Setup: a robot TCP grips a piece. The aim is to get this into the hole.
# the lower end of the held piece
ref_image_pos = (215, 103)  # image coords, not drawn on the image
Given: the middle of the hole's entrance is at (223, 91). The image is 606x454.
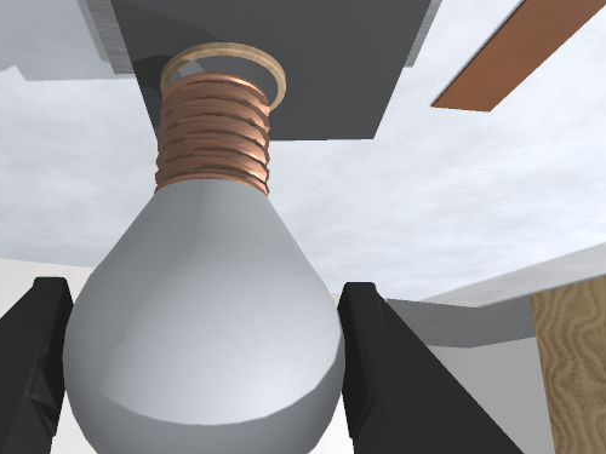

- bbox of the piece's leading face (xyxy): [165, 71, 264, 129]
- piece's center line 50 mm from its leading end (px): (207, 310)
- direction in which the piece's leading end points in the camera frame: [0.03, -0.95, 0.30]
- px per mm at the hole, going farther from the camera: 2.4
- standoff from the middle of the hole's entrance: 6.4 mm
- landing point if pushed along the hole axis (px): (215, 79)
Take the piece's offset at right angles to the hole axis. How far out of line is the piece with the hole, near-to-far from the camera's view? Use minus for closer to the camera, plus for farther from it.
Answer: -4.7 mm
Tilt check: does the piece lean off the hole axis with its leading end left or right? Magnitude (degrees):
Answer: right, 1°
